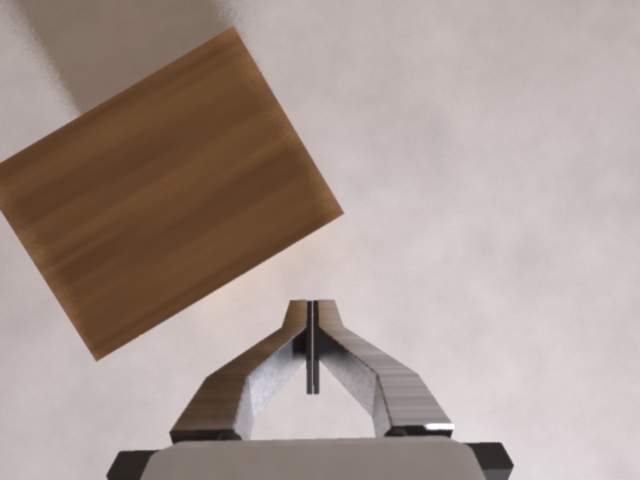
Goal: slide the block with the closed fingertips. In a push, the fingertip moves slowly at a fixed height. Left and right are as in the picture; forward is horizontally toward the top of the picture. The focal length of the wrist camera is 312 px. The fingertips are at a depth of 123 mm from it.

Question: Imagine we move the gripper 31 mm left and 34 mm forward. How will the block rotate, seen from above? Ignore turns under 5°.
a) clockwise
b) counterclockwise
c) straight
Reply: c
